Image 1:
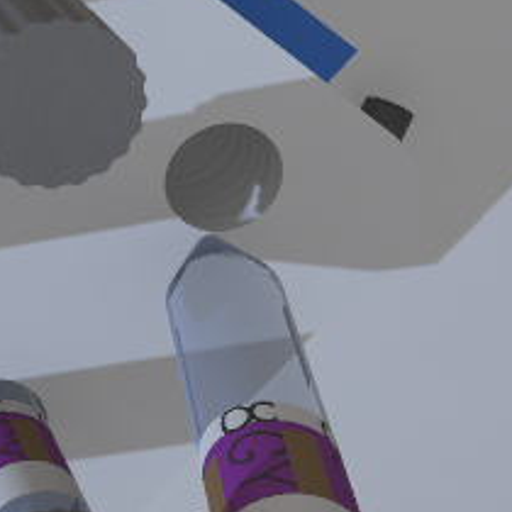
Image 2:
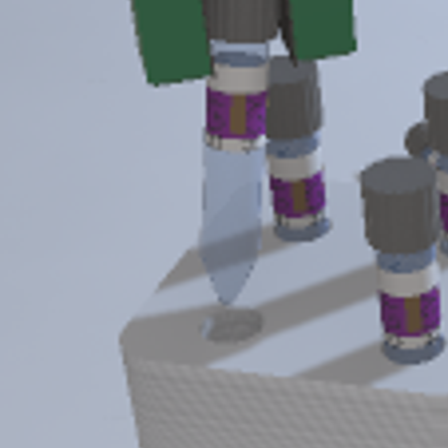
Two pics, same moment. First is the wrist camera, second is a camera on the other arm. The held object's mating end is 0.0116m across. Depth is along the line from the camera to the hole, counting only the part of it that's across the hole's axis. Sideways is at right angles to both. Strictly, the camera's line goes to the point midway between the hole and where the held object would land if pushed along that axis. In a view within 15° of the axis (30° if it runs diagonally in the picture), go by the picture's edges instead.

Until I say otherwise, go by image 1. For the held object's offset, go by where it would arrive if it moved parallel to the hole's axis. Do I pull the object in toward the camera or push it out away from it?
Pull it in toward the camera, 5 mm.

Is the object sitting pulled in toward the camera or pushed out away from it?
Pushed out away from the camera, 5 mm.

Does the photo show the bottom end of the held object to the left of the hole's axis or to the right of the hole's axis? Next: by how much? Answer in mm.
Left, 6 mm

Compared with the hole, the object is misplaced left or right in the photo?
Left

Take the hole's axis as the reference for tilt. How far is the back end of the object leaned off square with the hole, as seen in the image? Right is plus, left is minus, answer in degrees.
-13°
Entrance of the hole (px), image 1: [223, 178]
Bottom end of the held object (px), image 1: [209, 246]
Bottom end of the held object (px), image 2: [227, 302]
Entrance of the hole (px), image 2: [232, 325]
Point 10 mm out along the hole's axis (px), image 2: [226, 284]
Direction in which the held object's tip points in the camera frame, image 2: [-0.12, 0.95, 0.29]
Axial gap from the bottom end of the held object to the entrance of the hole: 0 mm
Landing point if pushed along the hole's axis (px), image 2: [227, 304]
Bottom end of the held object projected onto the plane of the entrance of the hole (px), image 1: [208, 244]
